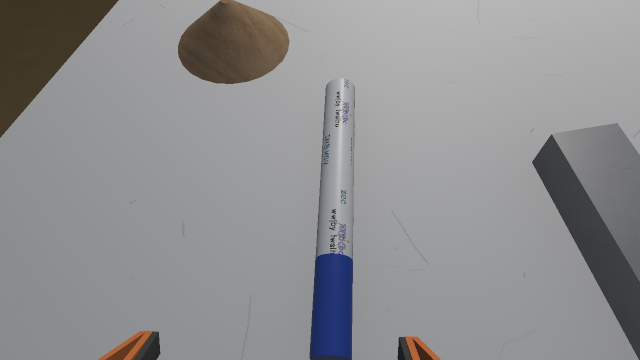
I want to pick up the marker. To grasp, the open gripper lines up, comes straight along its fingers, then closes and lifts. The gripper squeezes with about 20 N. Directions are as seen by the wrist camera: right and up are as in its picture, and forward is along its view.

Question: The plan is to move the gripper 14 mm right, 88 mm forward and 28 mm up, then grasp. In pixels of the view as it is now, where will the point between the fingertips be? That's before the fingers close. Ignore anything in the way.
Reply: (330, 203)

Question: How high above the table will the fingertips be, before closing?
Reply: 23 mm

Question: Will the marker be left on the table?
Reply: Yes
